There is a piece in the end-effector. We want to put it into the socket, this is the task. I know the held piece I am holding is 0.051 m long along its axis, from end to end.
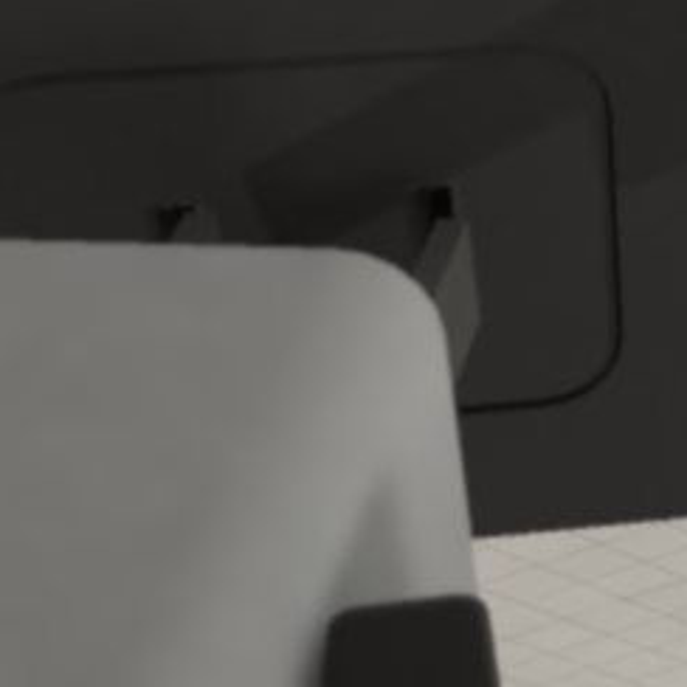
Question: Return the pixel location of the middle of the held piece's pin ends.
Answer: (336, 262)
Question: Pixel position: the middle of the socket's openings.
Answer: (310, 251)
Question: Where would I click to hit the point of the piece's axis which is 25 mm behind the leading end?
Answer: (142, 649)
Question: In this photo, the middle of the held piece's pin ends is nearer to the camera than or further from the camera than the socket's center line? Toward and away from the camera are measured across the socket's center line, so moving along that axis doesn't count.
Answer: Nearer
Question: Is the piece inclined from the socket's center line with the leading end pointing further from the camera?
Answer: Yes
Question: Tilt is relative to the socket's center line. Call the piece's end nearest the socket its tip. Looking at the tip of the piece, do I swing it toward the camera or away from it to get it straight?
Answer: Toward
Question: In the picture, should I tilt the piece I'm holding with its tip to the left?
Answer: Yes
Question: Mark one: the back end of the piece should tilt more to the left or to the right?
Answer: right
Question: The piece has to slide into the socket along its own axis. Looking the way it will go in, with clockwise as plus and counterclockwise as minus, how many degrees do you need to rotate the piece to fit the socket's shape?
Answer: +3°
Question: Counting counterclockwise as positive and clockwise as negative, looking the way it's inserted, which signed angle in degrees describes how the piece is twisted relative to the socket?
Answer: 3°
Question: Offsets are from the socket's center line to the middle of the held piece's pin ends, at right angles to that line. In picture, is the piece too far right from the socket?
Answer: Yes
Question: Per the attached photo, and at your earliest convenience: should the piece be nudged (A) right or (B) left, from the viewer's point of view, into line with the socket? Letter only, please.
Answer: B
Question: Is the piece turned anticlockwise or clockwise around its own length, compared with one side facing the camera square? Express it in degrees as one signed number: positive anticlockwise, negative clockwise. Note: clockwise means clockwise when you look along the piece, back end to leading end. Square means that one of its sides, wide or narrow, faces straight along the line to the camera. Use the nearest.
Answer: 28
